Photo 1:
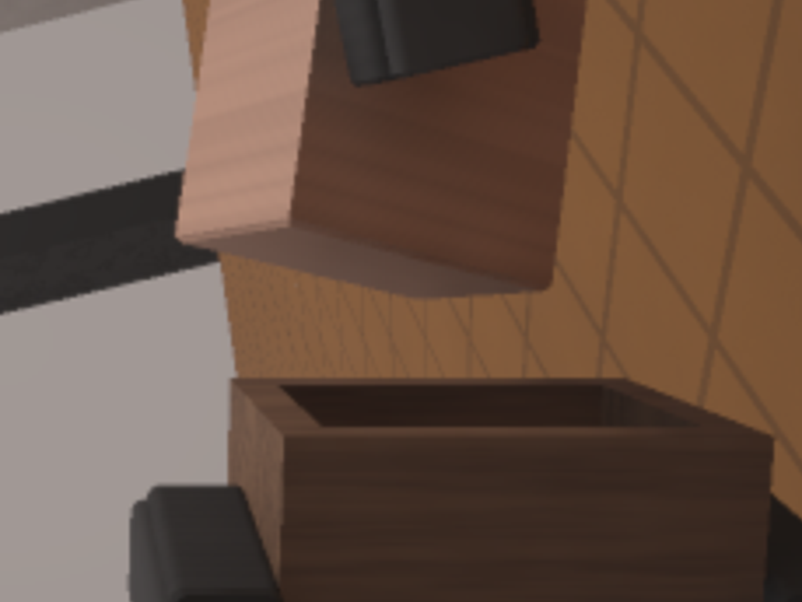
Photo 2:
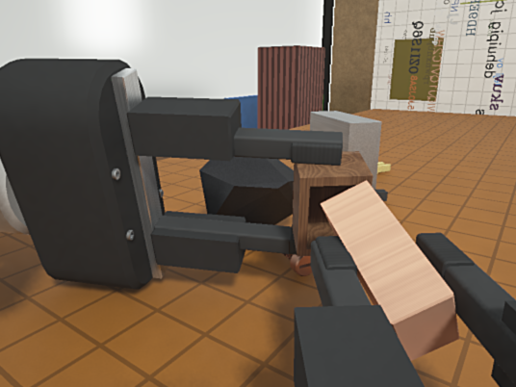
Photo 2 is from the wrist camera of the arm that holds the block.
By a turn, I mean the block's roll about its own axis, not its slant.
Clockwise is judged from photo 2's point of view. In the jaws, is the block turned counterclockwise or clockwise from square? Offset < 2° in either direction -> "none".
Counterclockwise
